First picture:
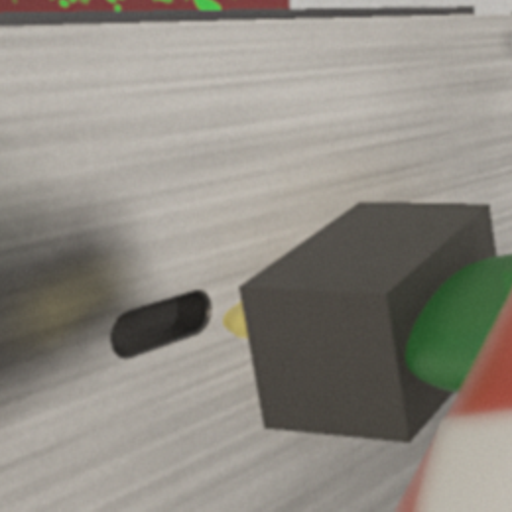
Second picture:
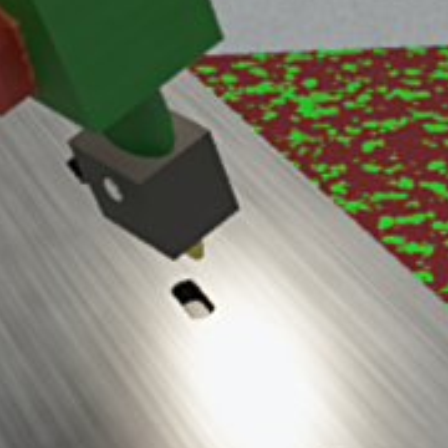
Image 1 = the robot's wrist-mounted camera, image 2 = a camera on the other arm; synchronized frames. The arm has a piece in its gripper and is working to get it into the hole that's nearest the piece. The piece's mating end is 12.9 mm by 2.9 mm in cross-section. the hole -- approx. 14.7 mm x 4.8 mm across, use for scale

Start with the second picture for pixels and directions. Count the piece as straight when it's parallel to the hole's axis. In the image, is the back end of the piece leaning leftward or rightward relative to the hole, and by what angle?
Leftward, 2°

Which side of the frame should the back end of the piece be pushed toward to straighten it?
Right

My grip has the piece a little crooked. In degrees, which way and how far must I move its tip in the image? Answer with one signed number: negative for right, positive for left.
2°

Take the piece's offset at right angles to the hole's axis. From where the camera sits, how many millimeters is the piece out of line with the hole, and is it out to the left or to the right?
2 mm, to the right

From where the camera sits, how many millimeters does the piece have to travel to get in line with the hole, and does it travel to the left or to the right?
2 mm, to the left

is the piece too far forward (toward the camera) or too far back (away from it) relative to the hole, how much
too far forward, 1 mm

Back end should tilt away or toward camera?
away

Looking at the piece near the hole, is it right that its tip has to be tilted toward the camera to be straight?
Yes

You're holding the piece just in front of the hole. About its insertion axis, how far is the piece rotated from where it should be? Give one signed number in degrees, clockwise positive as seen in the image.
-13°

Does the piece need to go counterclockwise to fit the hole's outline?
No

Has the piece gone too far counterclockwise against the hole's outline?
Yes
